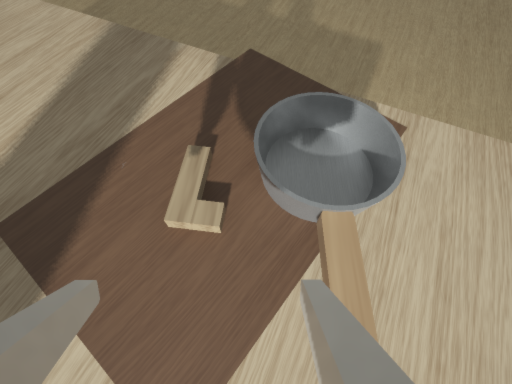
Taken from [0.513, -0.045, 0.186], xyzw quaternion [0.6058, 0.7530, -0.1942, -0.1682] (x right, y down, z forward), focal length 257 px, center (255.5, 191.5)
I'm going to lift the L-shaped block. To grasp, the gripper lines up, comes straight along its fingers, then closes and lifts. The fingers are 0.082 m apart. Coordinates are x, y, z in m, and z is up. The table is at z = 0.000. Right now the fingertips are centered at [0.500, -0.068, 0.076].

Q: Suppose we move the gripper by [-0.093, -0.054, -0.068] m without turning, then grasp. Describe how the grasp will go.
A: It's held firmly, and lifts cleanly.
